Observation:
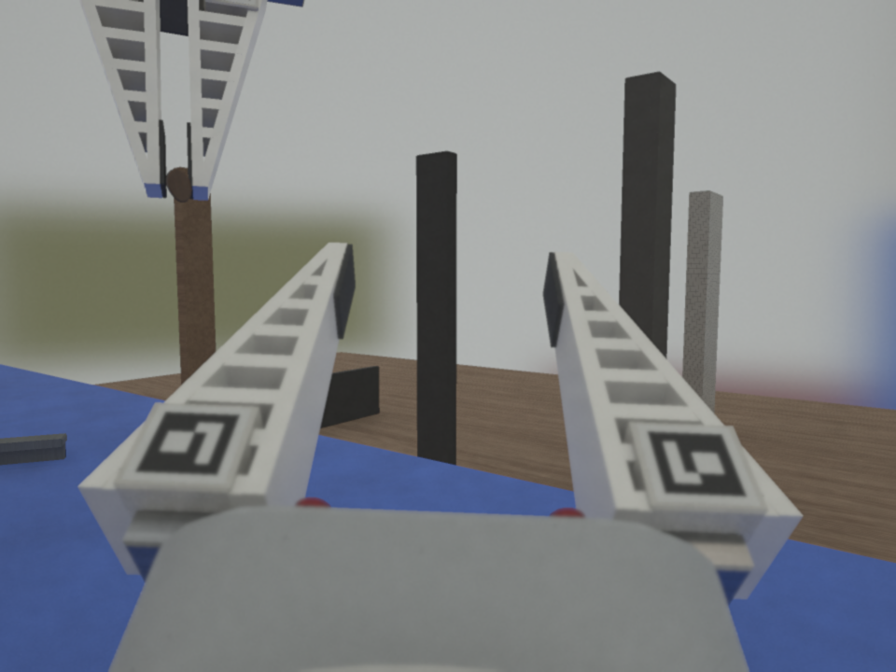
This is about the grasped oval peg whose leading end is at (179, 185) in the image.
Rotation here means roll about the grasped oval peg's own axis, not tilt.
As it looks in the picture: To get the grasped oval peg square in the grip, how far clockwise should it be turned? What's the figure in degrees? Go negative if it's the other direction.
11
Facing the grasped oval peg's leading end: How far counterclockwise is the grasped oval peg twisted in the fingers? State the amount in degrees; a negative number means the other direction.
11
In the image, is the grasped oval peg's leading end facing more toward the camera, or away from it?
toward
